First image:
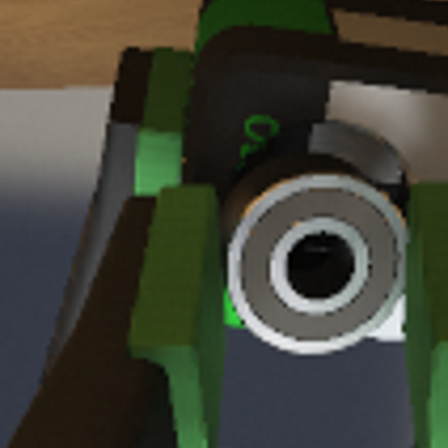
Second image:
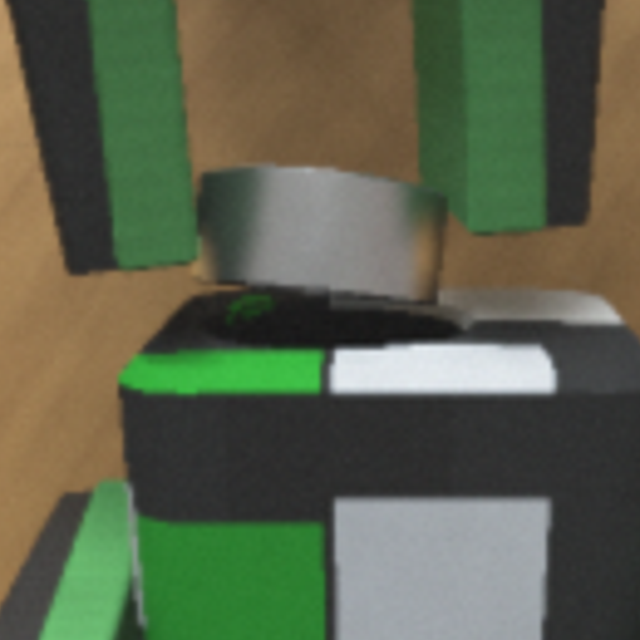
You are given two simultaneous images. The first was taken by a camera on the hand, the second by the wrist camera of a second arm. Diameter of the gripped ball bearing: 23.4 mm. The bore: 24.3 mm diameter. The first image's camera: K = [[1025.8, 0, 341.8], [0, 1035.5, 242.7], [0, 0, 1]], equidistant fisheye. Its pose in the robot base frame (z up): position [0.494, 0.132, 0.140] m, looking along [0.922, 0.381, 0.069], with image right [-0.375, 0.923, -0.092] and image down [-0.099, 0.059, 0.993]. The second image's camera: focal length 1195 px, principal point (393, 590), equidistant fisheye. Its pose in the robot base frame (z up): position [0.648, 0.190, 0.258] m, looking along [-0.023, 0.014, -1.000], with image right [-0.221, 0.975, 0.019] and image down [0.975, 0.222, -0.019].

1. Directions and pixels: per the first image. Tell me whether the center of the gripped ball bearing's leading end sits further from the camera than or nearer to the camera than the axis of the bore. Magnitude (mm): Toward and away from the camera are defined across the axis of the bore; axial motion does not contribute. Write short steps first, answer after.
The first image: leading end at (303, 239), bore at (321, 212)
The second image: leading end at (313, 291), bore at (339, 320)
Let g be the gap along the axis, d the offset away from the first image's camera, and s the offset to the right in the first image
s ≈ -2.9 mm
In the first image it looks 3.1 mm out along the axis: 0.48 g + 0.88 d + 0.02 s = 3.1
In the second image it looks 2.8 mm out along the axis: 0.98 g - 0.19 d + 0.05 s = 2.8
Solving: g = 3.3 mm, d = 1.8 mm
Final answer: Further, 1.8 mm
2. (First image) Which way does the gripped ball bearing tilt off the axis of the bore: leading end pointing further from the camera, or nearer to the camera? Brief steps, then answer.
Leading end at (303, 239)
10 mm back along its center line: (319, 265)
If it were straight, that would be at (308, 280)
The difference has a component of 11.7 px nearer to the camera
At about 7.0 px/mm, that's 11.7 / 7.0 = 1.7 mm
Its rear end leans asin(1.7 / 10) = 10° that way, so its leading end points further from the camera
Final answer: Further
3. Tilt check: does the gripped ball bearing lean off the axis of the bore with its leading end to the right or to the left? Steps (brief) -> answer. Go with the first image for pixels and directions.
Leading end at (303, 239)
10 mm back along its center line: (319, 265)
If it were straight, that would be at (308, 280)
The difference has a component of 13.3 px to the right
At about 8.2 px/mm, that's 13.3 / 8.2 = 1.6 mm
Its rear end leans asin(1.6 / 10) = 9° that way, so its leading end points to the left
Final answer: Left
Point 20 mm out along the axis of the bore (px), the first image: (335, 295)
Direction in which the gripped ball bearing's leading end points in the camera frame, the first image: [-0.24, -0.32, 0.92]
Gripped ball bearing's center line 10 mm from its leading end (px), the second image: (325, 187)
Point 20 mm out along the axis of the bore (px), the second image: (337, 113)
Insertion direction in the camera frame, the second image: [0.00, 0.91, 0.41]
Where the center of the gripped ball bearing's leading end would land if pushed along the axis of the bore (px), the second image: (314, 325)
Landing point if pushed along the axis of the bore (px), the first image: (301, 227)
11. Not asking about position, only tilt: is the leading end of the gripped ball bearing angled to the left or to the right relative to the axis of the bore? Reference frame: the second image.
Left
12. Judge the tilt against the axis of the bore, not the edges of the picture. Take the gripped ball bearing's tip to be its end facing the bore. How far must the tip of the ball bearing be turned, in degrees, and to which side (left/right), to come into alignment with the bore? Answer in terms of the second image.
7 degrees, right
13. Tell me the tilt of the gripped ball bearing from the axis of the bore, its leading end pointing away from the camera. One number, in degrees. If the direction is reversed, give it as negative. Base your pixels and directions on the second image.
-12
